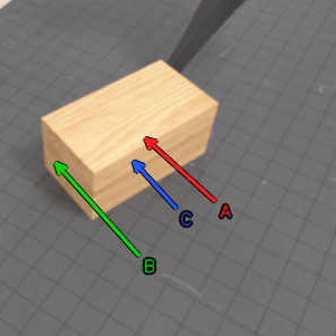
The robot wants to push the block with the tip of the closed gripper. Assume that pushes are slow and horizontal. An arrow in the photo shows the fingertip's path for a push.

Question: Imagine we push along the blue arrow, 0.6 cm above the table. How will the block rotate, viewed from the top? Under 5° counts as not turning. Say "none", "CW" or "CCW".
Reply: none
